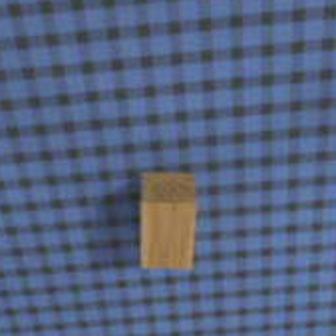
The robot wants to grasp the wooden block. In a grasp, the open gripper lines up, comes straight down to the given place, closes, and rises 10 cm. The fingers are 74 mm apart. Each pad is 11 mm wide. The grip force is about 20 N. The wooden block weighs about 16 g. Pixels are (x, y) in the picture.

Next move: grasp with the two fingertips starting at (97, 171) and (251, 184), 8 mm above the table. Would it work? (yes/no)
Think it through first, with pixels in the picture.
Way in: clear.
The fingers overlap it by 21 mm from their tips.
Width at the pads: 24 mm
Once gripped, the pads press on it head-on.
Weight: about 16 g
Center of mass: (167, 220), 18 mm horizontally from the middle of where it's gripped
The pads can hold that.
Answer: yes
